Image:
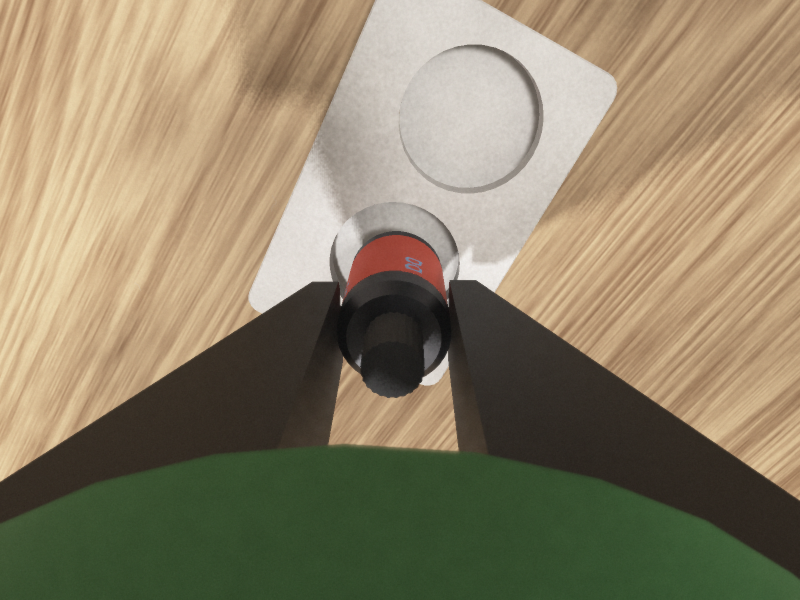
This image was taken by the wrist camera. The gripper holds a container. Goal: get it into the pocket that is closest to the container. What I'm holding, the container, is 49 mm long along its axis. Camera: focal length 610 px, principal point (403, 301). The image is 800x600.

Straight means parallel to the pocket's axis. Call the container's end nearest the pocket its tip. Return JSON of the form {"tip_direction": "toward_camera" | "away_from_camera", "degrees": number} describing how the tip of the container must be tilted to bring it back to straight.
{"tip_direction": "toward_camera", "degrees": 2}
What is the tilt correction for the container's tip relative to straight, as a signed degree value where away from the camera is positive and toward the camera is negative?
-2°
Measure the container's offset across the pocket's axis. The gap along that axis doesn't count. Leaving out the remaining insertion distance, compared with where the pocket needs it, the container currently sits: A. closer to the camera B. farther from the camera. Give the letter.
B
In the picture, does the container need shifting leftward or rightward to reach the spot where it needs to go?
It needs shifting leftward.
